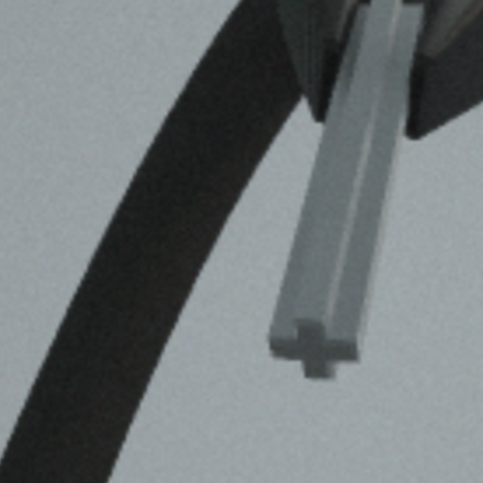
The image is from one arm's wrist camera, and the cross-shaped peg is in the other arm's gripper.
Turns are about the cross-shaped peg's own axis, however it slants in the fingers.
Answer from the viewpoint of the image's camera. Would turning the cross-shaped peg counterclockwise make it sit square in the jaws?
no
